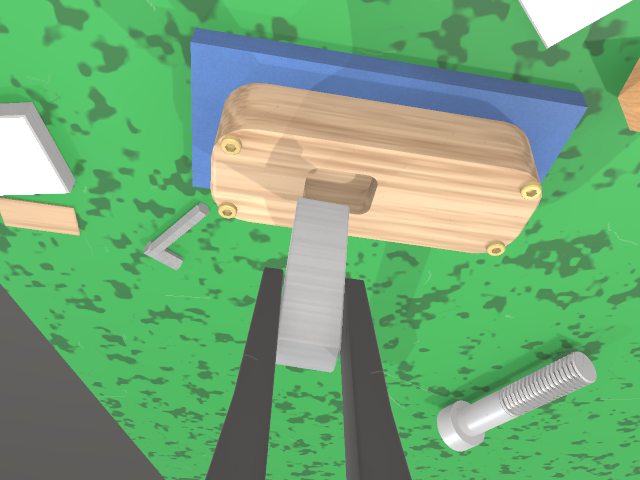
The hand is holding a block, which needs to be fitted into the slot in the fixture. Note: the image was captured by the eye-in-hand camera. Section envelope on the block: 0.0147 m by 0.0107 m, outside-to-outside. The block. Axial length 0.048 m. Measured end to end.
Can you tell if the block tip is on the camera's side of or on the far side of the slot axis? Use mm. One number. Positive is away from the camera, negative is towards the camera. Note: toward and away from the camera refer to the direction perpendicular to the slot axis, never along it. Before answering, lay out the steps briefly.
Tip at [321, 214], slot at [339, 192]
Gap along the axis ≈ 6.9 mm
Pushed straight in, it lands at [322, 197]
Its miss has a component of 6.0 px away from the camera
Scale that way ≈ 2.43 px/mm
Offset = 6.0 / 2.43 = 2.5 mm
Final answer: +2.5
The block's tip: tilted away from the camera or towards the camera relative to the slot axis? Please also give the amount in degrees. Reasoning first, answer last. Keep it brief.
Tip at [321, 214]
30 mm back along its center line: [312, 295]
If it were straight, that would be at [315, 301]
The difference has a component of 5.5 px towards the camera
At about 2.29 px/mm, that's 5.5 / 2.29 = 2.4 mm
Its rear end leans asin(2.4 / 30) = 5° that way, so its tip points away from the camera
Final answer: 5° away
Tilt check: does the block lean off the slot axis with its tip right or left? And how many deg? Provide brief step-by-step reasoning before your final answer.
Tip at [321, 214]
30 mm back along its center line: [312, 295]
If it were straight, that would be at [315, 301]
The difference has a component of 3.5 px left
At about 3.99 px/mm, that's 3.5 / 3.99 = 0.9 mm
Its rear end leans asin(0.9 / 30) = 2° that way, so its tip points right
Final answer: 2° right
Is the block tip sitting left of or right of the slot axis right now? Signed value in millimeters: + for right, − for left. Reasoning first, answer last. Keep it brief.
Tip at [321, 214], slot at [339, 192]
Gap along the axis ≈ 6.9 mm
Pushed straight in, it lands at [322, 197]
Its miss has a component of 16.7 px left
Scale that way ≈ 3.43 px/mm
Offset = 16.7 / 3.43 = 4.9 mm
Final answer: -4.9
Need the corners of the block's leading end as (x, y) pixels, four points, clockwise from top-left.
[298, 196], [350, 205], [342, 232], [293, 223]
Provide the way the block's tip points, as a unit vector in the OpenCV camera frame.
[0.08, -0.70, 0.71]
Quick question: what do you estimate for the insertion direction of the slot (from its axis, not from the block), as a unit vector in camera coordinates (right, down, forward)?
[0.05, -0.76, 0.65]
